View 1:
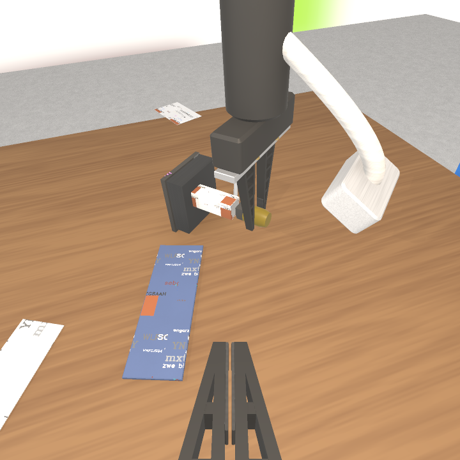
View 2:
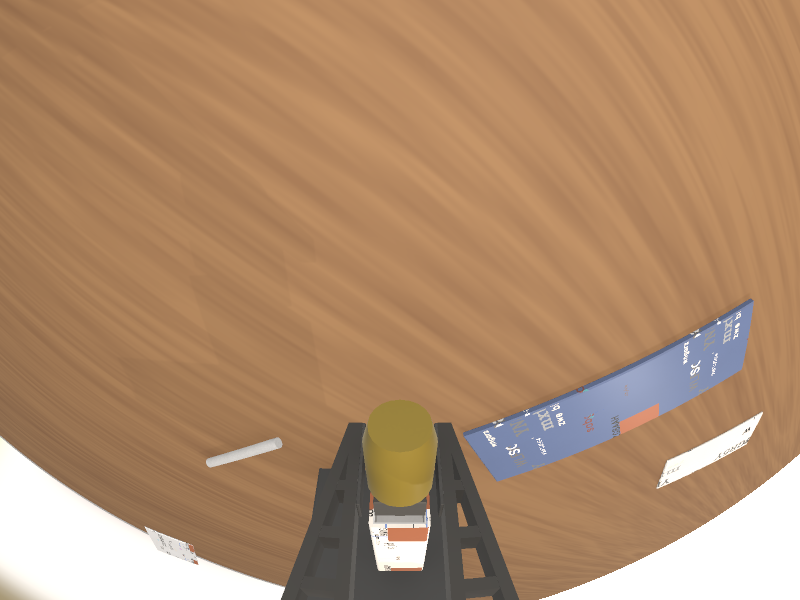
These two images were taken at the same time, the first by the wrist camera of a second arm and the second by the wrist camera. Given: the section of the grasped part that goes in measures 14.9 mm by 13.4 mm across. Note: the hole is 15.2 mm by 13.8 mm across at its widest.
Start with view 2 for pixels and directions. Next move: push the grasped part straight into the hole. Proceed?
Yes. It's lined up and straight, so guide it straight in.
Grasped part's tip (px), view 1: (238, 209)
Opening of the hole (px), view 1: (235, 208)
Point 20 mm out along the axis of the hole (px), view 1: (253, 214)
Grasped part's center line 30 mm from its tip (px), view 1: (266, 219)
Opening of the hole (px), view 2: (399, 499)
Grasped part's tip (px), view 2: (399, 492)
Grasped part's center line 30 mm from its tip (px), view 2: (399, 429)
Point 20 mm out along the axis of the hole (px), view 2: (399, 464)
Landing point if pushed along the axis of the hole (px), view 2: (400, 499)
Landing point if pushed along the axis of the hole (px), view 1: (235, 208)
